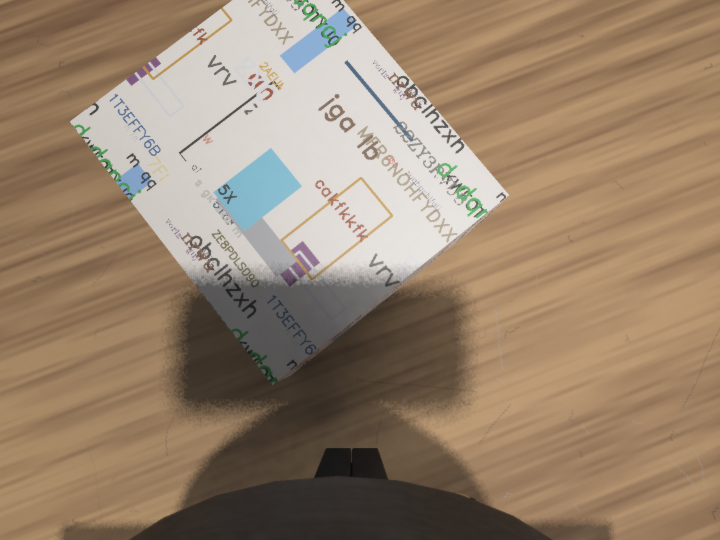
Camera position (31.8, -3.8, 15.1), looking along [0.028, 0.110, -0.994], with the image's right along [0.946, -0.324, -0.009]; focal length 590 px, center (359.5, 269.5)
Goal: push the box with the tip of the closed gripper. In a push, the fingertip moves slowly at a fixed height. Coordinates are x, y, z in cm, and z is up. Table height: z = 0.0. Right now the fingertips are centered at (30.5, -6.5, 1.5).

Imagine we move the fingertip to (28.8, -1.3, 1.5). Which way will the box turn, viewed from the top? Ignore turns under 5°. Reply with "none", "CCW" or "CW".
CW
